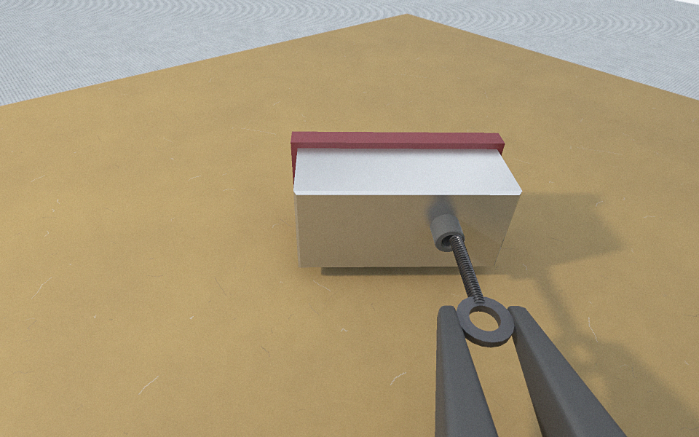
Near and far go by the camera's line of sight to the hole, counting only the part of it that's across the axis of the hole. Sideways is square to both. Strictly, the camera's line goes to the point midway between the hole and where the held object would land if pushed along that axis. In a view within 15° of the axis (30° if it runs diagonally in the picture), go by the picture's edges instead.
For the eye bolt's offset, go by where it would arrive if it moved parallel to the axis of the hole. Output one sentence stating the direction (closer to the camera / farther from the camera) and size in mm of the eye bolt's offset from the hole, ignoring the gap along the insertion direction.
The eye bolt is 0.8 mm closer to the camera.
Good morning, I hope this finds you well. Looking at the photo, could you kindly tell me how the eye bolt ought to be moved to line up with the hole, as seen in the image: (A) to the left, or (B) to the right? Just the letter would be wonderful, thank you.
A
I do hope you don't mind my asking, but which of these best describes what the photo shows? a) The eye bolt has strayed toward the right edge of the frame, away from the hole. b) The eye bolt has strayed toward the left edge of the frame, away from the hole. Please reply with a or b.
a
